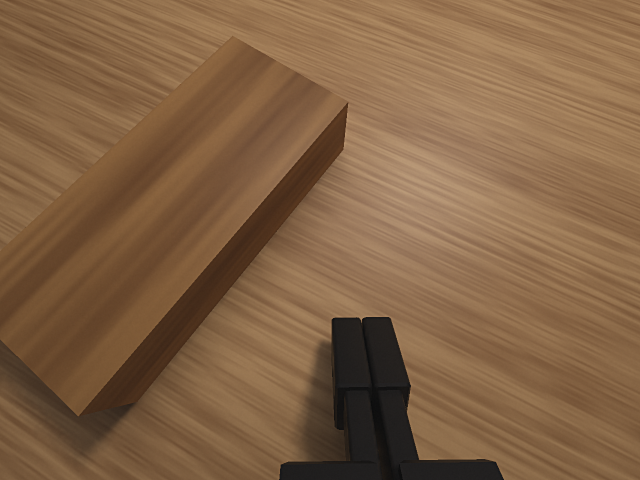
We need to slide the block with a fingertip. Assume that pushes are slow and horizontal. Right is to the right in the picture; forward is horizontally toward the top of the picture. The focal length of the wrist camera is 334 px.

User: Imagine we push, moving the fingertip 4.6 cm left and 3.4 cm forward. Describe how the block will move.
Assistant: It slides along with almost no turn.

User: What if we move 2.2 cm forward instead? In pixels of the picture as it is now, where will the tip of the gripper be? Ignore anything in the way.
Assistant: [357, 255]
